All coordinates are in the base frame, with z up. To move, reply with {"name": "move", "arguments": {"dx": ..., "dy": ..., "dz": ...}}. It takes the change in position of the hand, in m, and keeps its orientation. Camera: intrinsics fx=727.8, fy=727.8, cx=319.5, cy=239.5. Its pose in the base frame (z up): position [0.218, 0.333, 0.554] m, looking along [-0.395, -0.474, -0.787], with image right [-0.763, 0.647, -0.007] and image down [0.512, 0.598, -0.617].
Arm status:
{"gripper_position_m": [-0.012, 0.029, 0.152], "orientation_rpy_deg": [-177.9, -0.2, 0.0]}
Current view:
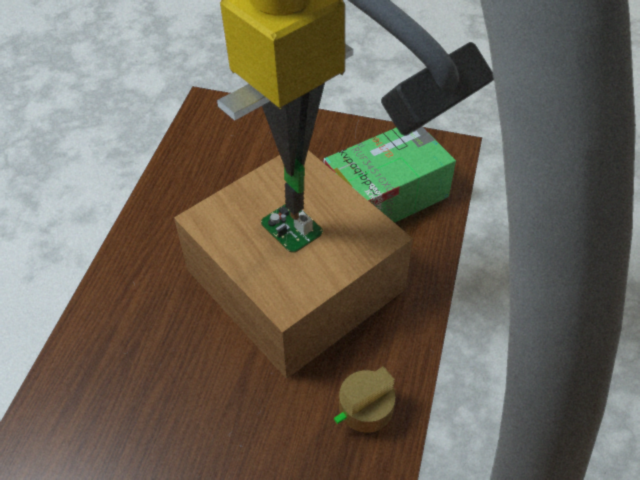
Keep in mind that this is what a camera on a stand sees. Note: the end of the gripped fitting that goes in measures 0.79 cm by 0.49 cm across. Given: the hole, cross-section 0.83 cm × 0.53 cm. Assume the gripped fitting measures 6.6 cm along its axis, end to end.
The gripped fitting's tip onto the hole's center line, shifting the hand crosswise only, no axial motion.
{"name": "move", "arguments": {"dx": -0.006, "dy": 0.004, "dz": 0.000}}
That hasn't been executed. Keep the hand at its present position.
{"name": "move", "arguments": {"dx": 0.000, "dy": 0.000, "dz": 0.000}}
